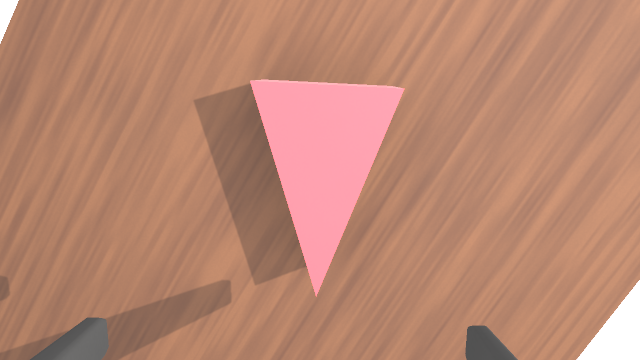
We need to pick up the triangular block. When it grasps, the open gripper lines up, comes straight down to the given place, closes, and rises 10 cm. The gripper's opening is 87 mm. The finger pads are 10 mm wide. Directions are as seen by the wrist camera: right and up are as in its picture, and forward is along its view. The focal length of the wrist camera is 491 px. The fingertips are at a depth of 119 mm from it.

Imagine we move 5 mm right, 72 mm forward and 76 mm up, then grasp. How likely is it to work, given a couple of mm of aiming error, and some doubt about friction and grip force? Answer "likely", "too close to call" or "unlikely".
too close to call

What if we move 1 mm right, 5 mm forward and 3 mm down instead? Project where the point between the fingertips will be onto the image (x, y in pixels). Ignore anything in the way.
(292, 342)

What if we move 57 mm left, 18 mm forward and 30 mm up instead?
(85, 209)

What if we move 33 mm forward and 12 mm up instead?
(293, 266)

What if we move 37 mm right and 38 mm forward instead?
(409, 300)
